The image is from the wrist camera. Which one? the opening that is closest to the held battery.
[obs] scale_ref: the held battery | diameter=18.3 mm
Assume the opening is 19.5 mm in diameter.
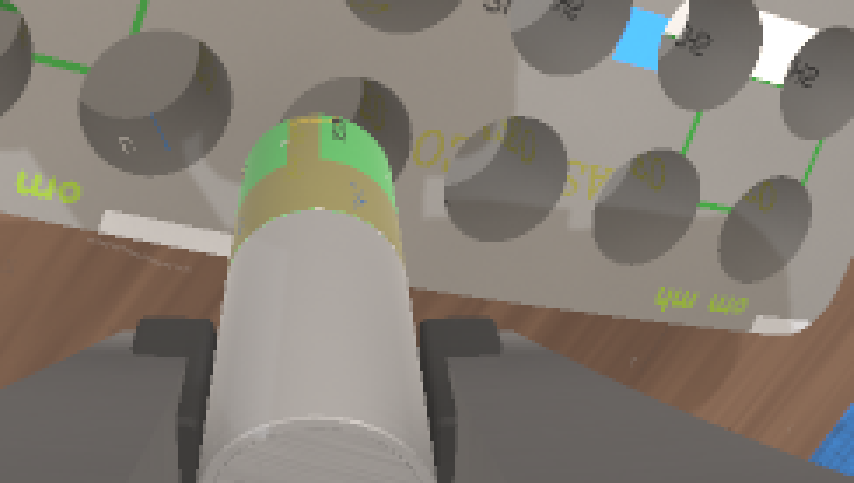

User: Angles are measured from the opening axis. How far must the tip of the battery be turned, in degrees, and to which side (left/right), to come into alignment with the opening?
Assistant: 17 degrees, left
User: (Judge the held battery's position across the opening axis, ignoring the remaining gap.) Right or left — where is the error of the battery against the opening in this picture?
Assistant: Left
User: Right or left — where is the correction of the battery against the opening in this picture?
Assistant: Right
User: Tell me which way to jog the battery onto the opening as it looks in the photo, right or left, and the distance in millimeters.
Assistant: Right, 6.8 millimeters
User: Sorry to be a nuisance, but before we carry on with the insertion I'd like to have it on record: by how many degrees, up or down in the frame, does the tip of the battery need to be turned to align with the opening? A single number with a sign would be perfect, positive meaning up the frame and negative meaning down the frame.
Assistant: +2°
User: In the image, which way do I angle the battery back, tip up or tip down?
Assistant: Tip up
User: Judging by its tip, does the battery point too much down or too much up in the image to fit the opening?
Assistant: down
